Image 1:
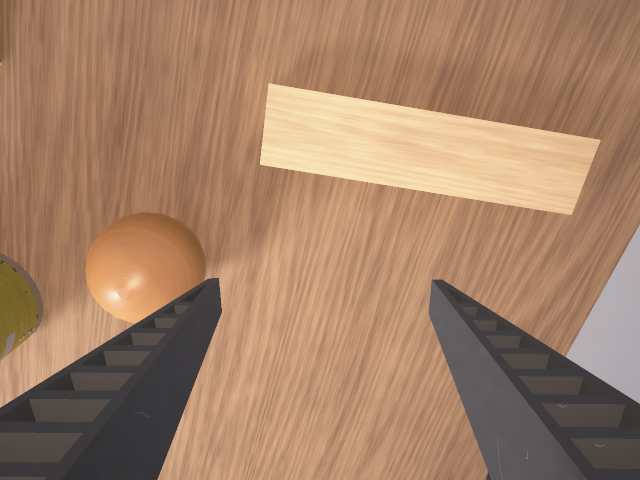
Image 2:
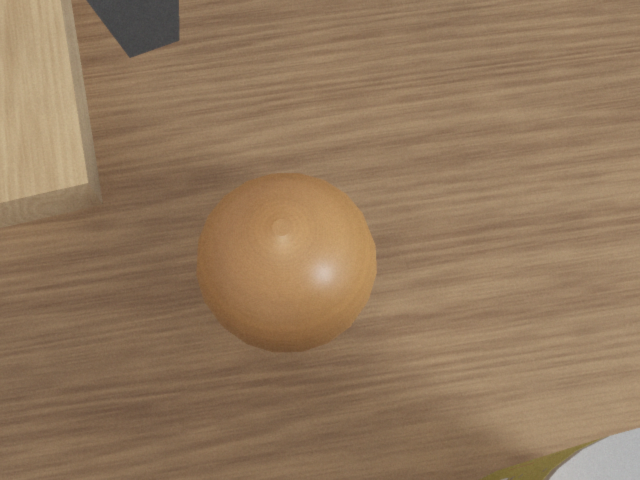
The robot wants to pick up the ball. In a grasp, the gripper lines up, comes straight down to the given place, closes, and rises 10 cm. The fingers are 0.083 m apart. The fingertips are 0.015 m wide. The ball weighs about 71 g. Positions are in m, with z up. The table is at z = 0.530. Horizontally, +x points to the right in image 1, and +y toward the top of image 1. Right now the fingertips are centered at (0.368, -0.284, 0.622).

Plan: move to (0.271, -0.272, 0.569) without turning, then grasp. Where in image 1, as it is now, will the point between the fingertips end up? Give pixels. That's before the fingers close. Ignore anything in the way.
(136, 225)

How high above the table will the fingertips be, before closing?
0.039 m

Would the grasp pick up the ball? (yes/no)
no
